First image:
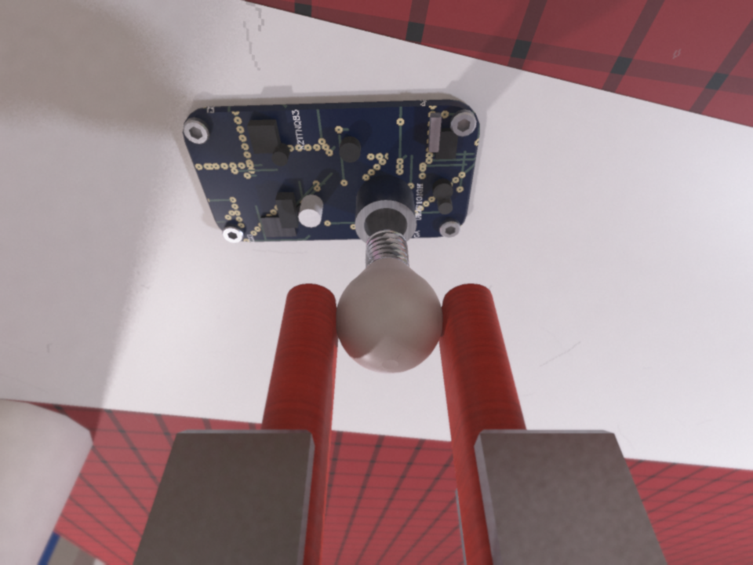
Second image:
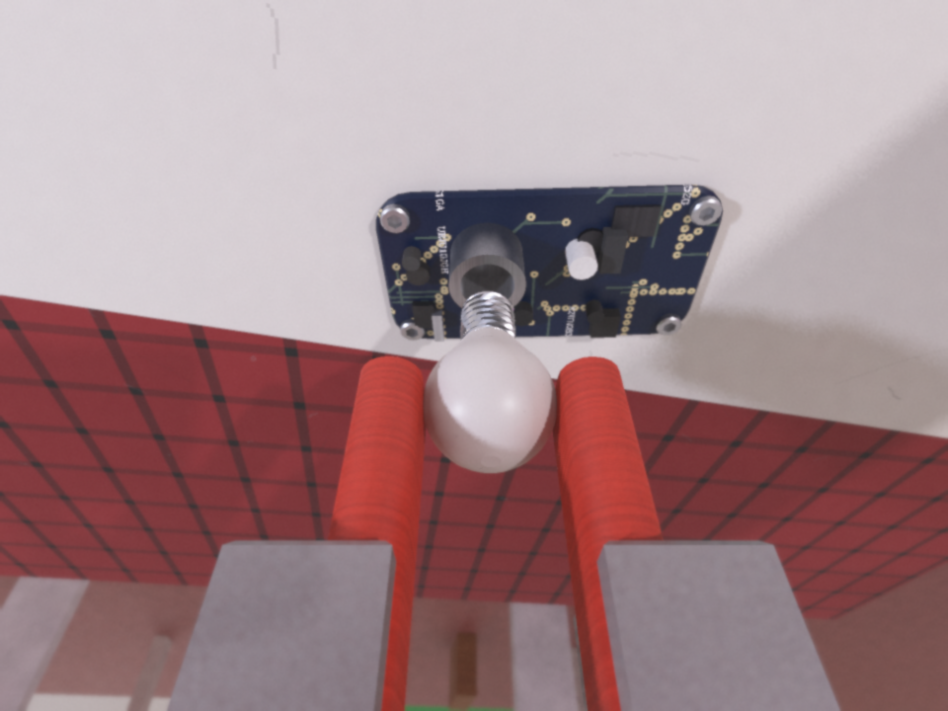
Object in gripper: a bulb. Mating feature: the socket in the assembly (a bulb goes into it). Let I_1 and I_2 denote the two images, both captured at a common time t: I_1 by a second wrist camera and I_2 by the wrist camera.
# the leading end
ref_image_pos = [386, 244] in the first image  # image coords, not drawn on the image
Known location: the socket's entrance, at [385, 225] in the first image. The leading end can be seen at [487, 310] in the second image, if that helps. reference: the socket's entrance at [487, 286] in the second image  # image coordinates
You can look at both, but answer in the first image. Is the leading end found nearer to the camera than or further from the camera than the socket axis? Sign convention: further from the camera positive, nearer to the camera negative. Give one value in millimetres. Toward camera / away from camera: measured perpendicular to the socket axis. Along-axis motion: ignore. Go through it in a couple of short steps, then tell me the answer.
The first image: leading end at [386, 244], socket at [385, 225]
The second image: leading end at [487, 310], socket at [487, 286]
Let g be the gap along the axis, d the offset away from the first image's camera, and s the offset to the right in the first image
s ≈ 0.1 mm
In the first image it looks 5.3 mm out along the axis: 0.62 g + 0.78 d = 5.3
In the second image it looks 5.4 mm out along the axis: 0.63 g - 0.78 d = 5.4
Solving: g = 8.6 mm, d = 0.0 mm
=> 0.0
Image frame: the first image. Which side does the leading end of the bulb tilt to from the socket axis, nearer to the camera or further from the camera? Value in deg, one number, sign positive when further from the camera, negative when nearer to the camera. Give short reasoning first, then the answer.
If it were straight, the bulb would be seen about 41° from end-on
It's seen about 41° from end-on
Its rear end leans 41 - 41 = 0°
=> 0
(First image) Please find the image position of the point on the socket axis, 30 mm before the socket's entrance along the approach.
[387, 301]
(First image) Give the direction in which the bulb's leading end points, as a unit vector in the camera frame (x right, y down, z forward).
[0.00, -0.72, 0.69]
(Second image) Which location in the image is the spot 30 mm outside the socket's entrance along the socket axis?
[489, 382]
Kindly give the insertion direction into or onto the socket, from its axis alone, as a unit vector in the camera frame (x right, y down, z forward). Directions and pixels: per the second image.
[0.00, -0.73, 0.69]
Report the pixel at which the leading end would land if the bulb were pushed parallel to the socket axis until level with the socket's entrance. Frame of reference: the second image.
[486, 286]
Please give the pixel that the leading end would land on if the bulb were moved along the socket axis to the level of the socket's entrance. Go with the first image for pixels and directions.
[386, 225]
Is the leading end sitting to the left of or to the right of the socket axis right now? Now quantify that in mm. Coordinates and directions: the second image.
0.1 mm left
